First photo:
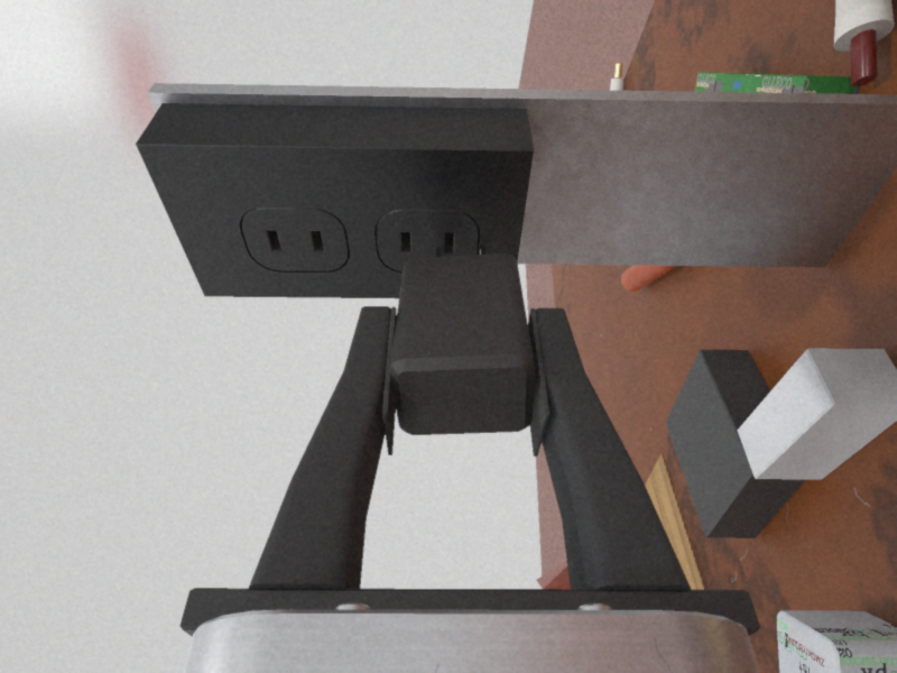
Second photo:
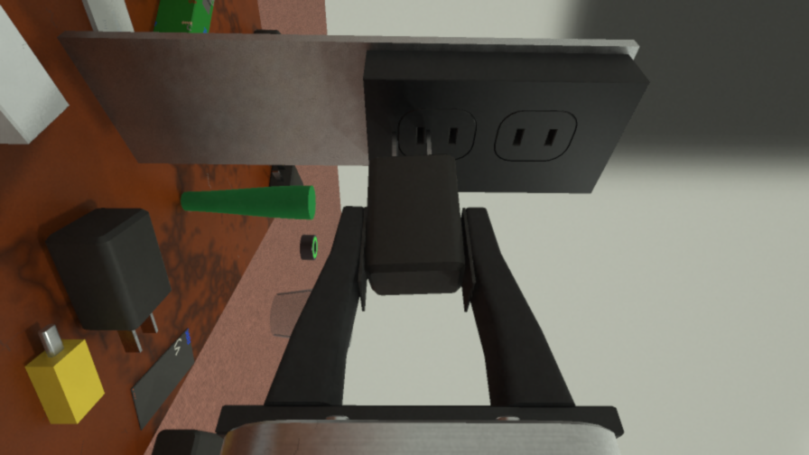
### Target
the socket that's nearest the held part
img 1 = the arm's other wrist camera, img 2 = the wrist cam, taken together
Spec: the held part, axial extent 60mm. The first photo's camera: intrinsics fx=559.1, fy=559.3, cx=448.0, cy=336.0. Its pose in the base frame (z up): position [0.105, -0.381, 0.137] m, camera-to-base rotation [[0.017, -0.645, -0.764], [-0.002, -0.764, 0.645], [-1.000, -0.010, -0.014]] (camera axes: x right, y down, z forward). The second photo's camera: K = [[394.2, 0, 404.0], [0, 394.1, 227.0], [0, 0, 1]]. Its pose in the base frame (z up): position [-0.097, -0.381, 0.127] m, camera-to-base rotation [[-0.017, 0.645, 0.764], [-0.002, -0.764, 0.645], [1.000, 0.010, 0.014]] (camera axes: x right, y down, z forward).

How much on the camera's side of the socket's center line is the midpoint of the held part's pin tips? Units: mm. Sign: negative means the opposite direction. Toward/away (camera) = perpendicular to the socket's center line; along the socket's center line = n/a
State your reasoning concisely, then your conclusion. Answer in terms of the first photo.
The first photo: tip at [461, 254], socket at [427, 243]
The second photo: tip at [411, 135], socket at [436, 136]
Let g be the gap along the axis, d the offset away from the first photo's camera, and s the offset to the right in the first photo
s ≈ 9.8 mm
In the first photo it looks 3.0 mm out along the axis: 0.65 g + 0.76 d - 0.03 s = 3.0
In the second photo it looks -1.3 mm out along the axis: 0.6 g - 0.79 d - 0.11 s = -1.3
Solving: g = 2.5 mm, d = 2.2 mm
Answer: -2.2
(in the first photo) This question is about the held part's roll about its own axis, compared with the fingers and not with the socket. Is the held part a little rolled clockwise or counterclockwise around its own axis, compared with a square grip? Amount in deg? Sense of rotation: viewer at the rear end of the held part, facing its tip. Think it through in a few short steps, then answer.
Across its tip, its midline runs from [437, 256] to [485, 253]
Square in the fingers, that would run from [436, 254] to [485, 255]
So it's rolled about 4° counterclockwise
Answer: 4° counterclockwise
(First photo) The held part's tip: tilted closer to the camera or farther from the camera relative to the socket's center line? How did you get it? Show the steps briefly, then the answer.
If it were straight, the held part would be seen about 42° from end-on
It's seen about 31° from end-on
Its rear end leans 42 - 31 = 11° closer to the camera, so its tip points farther from the camera
Answer: farther
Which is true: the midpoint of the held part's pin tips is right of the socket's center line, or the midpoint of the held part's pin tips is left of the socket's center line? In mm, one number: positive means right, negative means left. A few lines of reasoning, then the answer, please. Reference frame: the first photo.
Tip at [461, 254], socket at [427, 243]
Gap along the axis ≈ 2.5 mm
Pushed straight in, it lands at [460, 249]
Its miss has a component of 33.3 px right
Scale that way ≈ 3.38 px/mm
Offset = 33.3 / 3.38 = 9.9 mm
Answer: 9.9
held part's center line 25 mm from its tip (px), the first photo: [461, 304]
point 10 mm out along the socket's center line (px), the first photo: [426, 266]
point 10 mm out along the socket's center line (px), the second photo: [437, 152]
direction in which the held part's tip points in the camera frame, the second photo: [-0.01, -0.87, 0.49]
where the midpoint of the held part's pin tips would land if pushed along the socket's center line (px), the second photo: [411, 131]
